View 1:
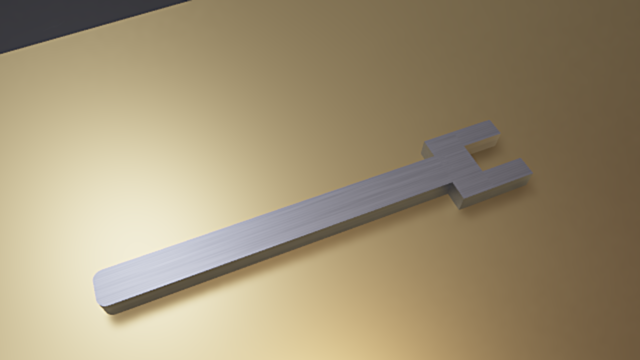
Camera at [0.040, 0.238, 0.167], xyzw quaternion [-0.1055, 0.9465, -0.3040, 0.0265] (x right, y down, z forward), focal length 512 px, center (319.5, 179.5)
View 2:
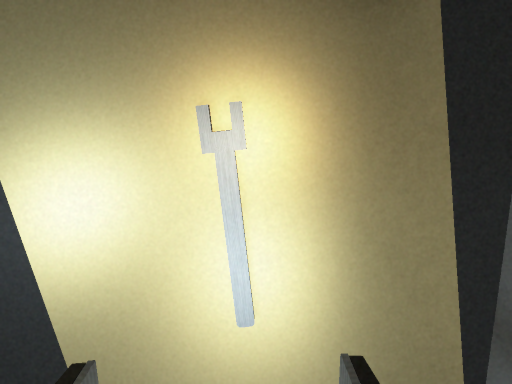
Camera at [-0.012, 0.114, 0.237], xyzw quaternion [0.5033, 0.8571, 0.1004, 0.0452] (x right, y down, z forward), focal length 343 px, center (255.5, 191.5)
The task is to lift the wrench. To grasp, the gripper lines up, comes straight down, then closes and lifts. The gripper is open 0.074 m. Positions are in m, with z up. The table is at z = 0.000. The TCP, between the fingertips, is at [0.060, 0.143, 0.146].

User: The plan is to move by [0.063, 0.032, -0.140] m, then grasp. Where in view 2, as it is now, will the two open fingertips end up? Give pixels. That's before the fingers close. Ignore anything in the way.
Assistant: [183, 317] and [282, 315]

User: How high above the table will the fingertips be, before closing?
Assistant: 0.006 m

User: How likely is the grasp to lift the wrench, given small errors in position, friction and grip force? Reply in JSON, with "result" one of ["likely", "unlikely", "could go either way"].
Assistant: {"result": "could go either way"}
